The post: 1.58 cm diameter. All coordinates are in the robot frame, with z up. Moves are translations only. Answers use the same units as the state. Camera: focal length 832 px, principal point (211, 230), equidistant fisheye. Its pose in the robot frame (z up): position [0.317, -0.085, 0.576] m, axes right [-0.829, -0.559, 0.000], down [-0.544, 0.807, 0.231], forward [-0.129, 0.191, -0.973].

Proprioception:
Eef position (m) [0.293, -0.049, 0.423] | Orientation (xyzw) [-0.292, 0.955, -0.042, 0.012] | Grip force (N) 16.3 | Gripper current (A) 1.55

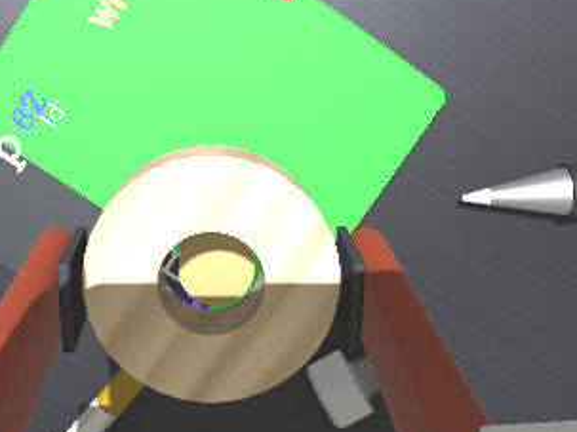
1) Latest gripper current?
1.55 A
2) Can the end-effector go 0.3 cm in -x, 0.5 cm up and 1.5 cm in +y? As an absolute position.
[0.290, -0.034, 0.428]
